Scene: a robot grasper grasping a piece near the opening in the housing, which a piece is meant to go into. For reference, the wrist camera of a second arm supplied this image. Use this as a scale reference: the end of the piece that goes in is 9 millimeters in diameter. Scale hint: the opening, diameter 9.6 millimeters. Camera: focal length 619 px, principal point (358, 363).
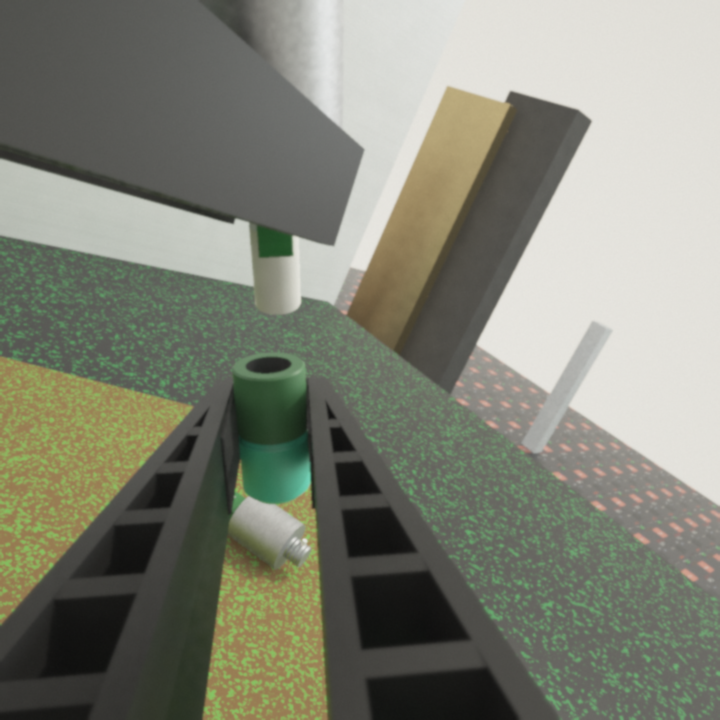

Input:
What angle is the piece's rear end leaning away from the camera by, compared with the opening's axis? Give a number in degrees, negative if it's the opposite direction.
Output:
-12

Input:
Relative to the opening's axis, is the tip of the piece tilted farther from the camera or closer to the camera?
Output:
farther

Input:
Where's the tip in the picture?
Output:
(278, 304)

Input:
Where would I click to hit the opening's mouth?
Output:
(268, 364)

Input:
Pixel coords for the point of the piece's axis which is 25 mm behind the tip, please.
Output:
(270, 179)

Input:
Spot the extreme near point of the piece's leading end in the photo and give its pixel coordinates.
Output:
(278, 314)

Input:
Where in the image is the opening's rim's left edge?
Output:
(245, 366)

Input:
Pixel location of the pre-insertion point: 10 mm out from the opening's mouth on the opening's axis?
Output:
(265, 318)

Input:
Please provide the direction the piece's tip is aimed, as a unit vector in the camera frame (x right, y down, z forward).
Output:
[-0.02, 0.83, 0.56]

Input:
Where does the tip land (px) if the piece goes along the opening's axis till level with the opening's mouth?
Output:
(281, 364)

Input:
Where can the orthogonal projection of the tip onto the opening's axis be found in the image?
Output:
(264, 304)

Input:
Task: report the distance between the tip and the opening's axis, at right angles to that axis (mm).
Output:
3
